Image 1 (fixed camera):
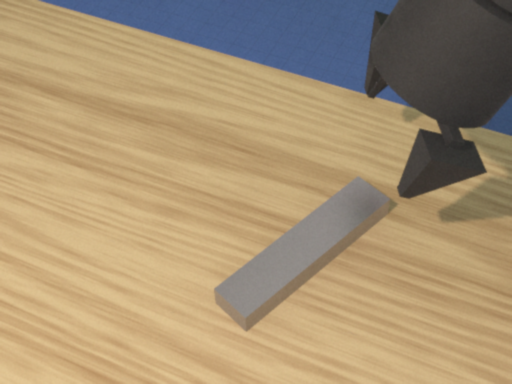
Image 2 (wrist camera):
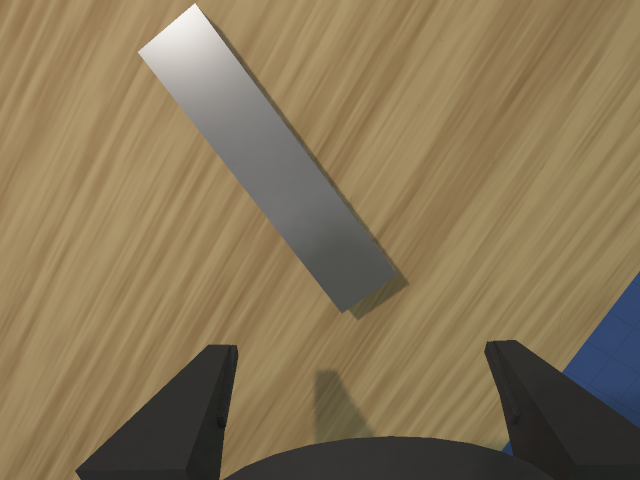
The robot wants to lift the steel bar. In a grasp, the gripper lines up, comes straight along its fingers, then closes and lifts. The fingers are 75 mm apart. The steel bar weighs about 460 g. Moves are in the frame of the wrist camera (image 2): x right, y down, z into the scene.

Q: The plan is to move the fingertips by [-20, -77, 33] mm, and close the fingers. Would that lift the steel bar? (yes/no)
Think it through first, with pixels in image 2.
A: Open fingertips: [201, 124] and [401, 120]
Their height above the table: 21 mm
Way in: clear.
Between the pads: nothing. They close 4 mm short of it.
Answer: no
